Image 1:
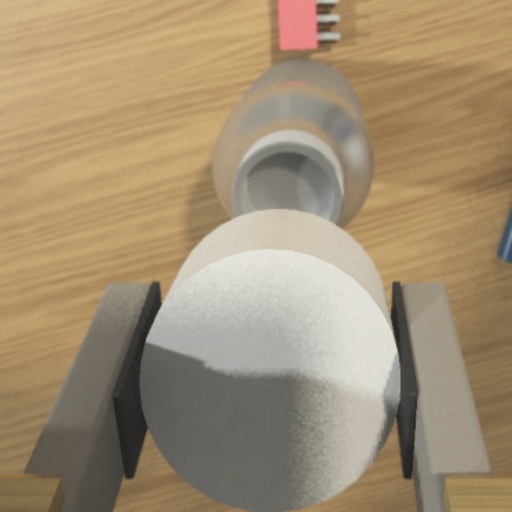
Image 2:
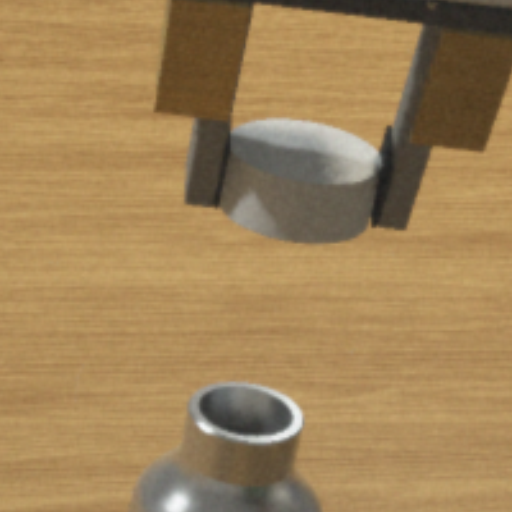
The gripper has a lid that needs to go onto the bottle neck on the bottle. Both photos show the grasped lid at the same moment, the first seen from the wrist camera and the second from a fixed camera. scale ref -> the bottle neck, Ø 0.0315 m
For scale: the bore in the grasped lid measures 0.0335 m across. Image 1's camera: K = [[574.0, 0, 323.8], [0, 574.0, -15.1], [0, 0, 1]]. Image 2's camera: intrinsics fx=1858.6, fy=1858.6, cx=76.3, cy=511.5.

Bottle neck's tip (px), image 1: (287, 198)
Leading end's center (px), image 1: (278, 318)
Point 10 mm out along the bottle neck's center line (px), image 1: (284, 212)
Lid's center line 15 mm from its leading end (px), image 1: (270, 376)
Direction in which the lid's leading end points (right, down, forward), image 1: [0.00, 0.01, 1.00]
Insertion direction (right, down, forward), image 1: [0.00, 0.01, 1.00]
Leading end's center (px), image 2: (293, 210)
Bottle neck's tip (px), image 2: (246, 411)
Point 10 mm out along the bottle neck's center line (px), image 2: (252, 378)
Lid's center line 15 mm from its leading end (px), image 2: (304, 154)
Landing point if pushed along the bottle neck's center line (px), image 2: (254, 411)
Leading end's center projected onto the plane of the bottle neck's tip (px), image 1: (295, 197)

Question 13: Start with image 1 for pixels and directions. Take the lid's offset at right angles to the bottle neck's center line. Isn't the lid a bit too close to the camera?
Yes

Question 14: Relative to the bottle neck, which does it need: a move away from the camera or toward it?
away

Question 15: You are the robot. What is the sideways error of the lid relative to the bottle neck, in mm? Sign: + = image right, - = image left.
+2.2 mm

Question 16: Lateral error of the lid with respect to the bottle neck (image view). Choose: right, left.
Right
